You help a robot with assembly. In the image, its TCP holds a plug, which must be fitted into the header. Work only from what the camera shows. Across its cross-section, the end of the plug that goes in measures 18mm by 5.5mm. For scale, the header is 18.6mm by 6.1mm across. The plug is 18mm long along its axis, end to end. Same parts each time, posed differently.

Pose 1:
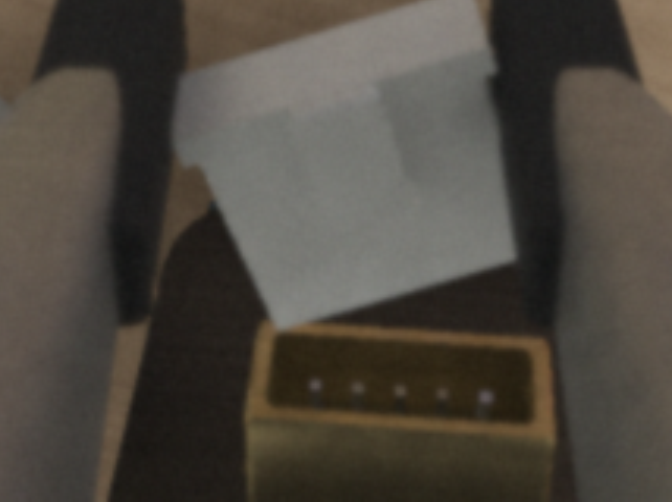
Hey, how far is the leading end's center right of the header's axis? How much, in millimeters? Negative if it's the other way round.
0.0

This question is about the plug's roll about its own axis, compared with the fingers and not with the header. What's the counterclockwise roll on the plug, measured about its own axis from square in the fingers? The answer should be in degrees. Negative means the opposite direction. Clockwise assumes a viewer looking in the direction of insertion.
+5

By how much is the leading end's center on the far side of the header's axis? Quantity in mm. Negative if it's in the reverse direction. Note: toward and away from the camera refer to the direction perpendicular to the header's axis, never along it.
+0.1

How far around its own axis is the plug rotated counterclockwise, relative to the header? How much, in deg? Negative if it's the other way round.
+10

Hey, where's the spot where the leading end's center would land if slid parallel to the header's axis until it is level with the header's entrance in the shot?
(400, 375)

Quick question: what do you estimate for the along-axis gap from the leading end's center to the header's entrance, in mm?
11.3

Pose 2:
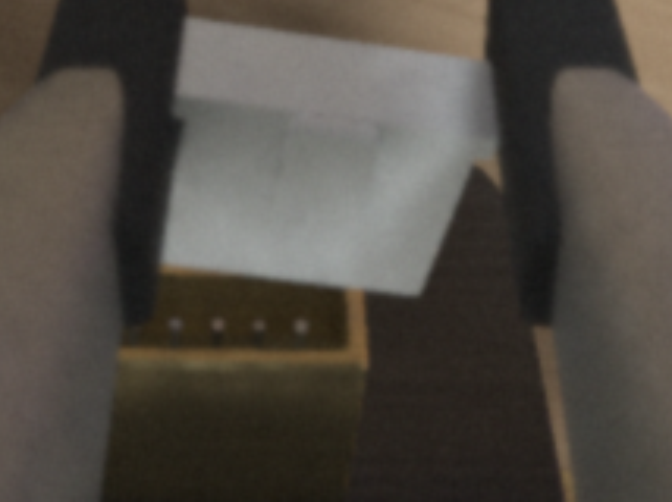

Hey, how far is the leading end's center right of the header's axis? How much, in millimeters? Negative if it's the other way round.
+4.6

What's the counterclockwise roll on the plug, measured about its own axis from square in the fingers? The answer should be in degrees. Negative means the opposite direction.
-1

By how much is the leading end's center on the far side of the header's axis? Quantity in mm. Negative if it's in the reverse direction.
-0.4

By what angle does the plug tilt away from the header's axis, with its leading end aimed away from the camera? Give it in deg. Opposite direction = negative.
+4

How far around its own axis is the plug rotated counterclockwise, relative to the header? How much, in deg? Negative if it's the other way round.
-3

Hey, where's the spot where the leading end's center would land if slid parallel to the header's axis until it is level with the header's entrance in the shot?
(282, 320)

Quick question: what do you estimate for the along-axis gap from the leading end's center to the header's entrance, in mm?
8.1

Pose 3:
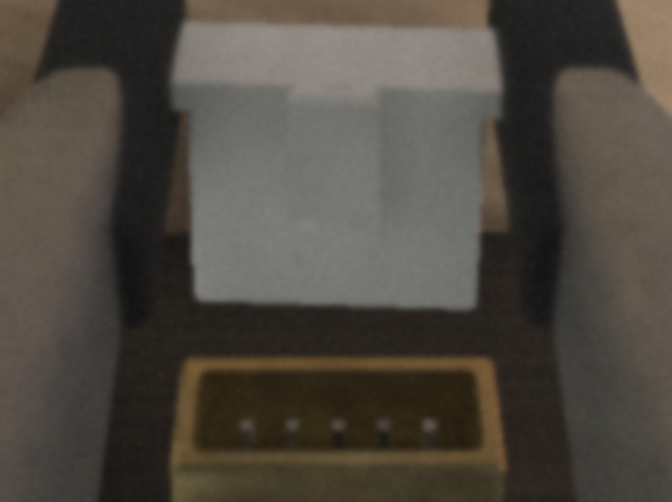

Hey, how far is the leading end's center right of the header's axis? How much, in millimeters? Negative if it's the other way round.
-0.1

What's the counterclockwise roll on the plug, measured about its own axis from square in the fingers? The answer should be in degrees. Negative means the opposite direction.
-2

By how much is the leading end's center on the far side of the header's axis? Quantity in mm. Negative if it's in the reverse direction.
+4.4

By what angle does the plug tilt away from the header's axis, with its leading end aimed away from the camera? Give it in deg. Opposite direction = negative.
-3

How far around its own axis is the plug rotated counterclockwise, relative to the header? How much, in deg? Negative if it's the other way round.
-2

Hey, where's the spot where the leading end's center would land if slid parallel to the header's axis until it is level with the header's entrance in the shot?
(336, 351)

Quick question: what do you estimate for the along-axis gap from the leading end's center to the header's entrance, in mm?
7.1

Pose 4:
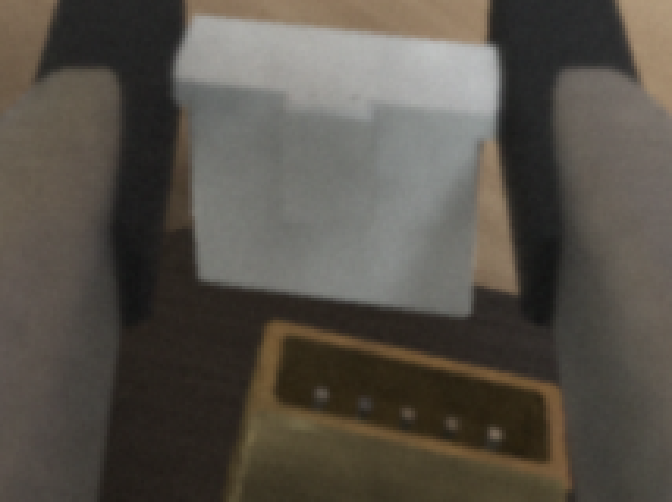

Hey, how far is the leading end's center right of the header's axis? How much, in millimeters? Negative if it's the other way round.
-7.2

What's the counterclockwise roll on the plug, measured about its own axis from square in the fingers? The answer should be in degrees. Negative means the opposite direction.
-9

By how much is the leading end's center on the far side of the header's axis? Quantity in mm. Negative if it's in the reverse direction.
+1.2

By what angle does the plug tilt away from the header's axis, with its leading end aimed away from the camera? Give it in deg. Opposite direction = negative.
+9

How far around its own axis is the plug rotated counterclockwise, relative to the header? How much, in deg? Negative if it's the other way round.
-4

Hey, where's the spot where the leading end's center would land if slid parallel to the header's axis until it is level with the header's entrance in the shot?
(316, 347)

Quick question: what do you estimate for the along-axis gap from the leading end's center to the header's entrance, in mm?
7.0

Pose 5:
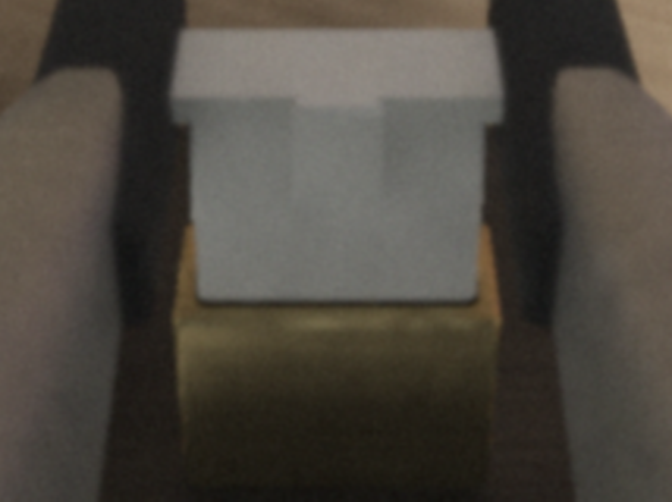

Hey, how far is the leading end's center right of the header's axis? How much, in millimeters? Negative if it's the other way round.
0.0

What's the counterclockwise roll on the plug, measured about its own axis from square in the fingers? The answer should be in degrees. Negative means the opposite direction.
0

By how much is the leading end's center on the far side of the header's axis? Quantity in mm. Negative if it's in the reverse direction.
0.0

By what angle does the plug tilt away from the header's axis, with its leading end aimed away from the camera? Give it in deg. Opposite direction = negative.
0

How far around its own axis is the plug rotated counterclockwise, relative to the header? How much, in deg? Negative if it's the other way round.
0

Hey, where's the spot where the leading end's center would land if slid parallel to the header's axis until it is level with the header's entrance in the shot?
(337, 269)

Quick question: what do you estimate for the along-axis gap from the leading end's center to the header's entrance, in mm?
0.2

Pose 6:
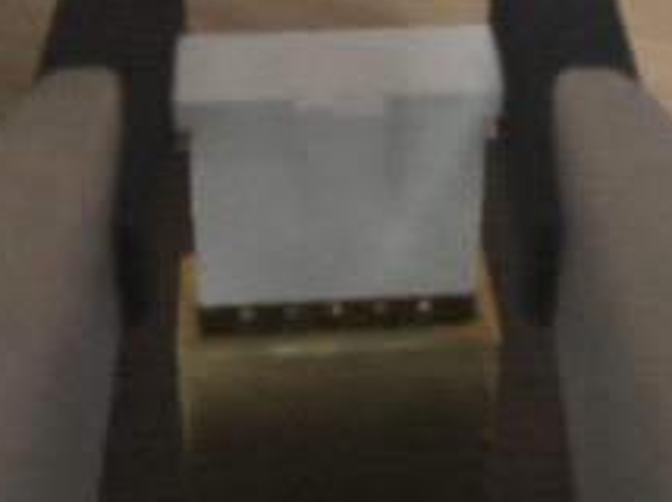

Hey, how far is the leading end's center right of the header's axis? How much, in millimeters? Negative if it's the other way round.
-0.1

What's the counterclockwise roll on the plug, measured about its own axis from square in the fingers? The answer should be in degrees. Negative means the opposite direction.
+4

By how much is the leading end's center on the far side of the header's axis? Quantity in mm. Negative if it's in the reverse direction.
+0.1

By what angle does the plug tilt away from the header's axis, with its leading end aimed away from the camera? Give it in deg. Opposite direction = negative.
0

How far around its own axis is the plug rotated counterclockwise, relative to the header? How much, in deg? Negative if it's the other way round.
0

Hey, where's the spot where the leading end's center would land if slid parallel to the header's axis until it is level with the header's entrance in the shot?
(334, 291)

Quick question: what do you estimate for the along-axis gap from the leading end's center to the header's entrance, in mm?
2.2

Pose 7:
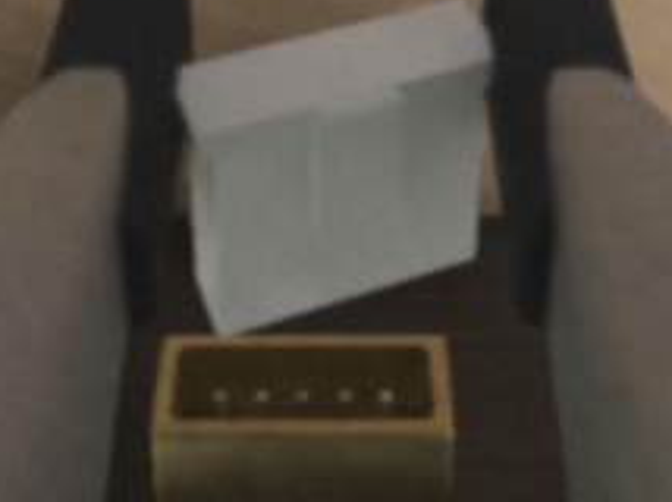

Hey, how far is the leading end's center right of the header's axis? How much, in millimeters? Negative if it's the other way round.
+2.4

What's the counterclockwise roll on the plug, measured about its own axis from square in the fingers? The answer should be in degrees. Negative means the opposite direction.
+21

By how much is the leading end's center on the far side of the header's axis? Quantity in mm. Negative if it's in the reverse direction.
-1.1

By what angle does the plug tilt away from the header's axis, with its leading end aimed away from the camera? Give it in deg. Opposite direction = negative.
0

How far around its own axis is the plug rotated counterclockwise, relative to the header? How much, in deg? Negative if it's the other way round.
+21

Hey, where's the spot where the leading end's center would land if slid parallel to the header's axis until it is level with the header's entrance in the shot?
(337, 395)

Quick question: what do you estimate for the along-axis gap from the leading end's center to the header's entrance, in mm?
12.8

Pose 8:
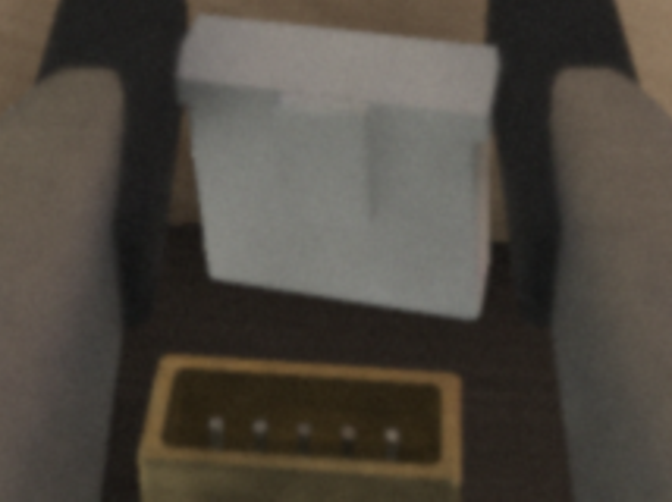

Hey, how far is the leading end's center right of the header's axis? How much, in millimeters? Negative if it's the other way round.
+3.1

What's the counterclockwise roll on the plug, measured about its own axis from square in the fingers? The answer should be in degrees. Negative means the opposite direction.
-13

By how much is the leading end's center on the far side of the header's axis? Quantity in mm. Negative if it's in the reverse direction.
+3.9

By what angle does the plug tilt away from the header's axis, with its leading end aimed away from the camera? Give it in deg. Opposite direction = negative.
0

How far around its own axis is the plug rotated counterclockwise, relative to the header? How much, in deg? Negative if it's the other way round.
-9

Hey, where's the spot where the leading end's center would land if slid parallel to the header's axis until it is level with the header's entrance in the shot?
(348, 364)

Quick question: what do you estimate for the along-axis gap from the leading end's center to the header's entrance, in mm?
9.4
